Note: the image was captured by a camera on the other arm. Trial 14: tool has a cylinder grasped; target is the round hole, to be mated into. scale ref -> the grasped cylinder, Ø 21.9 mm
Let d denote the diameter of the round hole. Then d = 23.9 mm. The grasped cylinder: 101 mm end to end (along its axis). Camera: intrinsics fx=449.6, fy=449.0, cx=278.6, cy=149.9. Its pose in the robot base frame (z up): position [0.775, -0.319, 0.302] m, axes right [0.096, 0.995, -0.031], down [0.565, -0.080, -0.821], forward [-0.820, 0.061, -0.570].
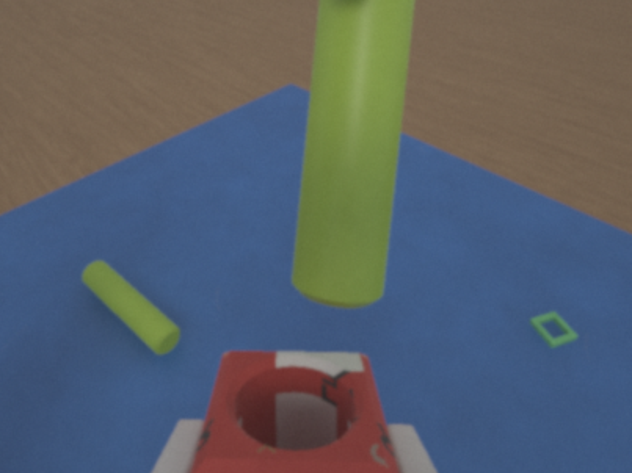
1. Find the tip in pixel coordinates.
(335, 293)
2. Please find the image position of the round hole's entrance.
(294, 395)
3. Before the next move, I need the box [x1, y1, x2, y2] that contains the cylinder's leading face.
[299, 280, 373, 308]
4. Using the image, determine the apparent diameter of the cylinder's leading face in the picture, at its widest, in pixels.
75 px
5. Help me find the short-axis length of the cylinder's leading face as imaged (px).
25 px
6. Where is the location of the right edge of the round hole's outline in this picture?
(355, 399)
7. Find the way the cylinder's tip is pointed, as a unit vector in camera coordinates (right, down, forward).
[-0.10, 0.99, 0.04]
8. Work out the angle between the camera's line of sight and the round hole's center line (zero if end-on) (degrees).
53 degrees
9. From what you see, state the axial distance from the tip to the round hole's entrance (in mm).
11.2 mm
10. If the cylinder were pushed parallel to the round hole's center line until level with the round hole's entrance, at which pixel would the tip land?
(335, 336)
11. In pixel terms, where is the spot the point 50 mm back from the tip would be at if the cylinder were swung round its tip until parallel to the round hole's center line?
(339, 83)
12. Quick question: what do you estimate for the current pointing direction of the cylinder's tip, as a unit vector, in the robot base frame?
[0.52, -0.17, -0.84]
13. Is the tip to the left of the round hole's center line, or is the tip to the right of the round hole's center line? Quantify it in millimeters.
right, 8.8 mm
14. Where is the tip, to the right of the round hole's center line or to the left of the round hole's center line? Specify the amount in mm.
right, 8.8 mm
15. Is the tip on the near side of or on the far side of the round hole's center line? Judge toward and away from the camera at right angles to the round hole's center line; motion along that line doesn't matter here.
far side
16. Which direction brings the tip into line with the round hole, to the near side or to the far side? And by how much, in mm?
near side, 21.9 mm
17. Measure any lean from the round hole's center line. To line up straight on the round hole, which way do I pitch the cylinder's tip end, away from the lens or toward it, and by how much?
Away from the lens, 7°
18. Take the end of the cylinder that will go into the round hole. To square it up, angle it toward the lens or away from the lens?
Away from the lens
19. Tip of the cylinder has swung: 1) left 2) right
1
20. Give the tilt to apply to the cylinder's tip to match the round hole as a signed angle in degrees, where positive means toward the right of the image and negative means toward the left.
+5°
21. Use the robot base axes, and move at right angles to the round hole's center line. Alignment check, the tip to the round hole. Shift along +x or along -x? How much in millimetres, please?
+x, 17.7 mm
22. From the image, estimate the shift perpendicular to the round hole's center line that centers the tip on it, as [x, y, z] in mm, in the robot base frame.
[17.7, -12.1, 9.7]
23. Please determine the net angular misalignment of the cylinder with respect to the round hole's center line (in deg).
8 degrees
